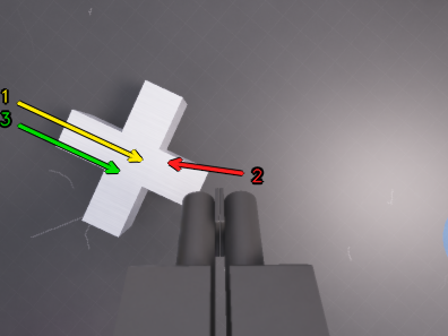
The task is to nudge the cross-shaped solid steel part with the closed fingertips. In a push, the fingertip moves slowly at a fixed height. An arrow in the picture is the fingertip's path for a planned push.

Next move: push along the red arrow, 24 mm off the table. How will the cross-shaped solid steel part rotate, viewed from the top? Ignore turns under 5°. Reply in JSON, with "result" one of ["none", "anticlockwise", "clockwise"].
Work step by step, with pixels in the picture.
The push goes from (241, 173) to (170, 163).
In the picture, it goes mostly left.
The center of mass is at (137, 158).
The push's line passes through the center of mass.
Pushing left, through the center of mass, slides it with almost no turn.
Answer: {"result": "none"}
